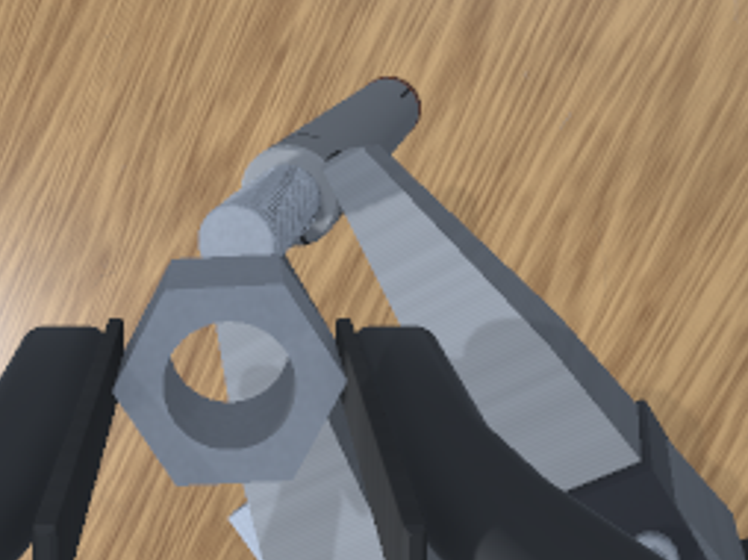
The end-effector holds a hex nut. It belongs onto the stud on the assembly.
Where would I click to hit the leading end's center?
[229, 344]
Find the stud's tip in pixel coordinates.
[235, 244]
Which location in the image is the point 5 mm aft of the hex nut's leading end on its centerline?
[229, 368]
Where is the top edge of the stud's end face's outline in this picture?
[235, 204]
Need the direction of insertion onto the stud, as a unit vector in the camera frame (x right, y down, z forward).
[0.31, -0.11, 0.94]
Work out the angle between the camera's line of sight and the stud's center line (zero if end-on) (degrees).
24 deg
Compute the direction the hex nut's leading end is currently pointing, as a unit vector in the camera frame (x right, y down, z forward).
[0.00, -0.10, 0.99]
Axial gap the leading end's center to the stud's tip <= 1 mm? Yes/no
No
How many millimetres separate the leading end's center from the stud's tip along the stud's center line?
26 mm
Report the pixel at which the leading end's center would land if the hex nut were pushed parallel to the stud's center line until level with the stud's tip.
[301, 257]
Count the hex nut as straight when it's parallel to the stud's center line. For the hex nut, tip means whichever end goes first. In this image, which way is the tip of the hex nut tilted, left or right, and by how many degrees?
Left, 18 degrees
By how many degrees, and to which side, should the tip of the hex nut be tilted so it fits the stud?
18° to the right
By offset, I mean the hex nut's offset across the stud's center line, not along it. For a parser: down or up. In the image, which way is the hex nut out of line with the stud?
down
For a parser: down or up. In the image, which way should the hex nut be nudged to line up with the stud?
up
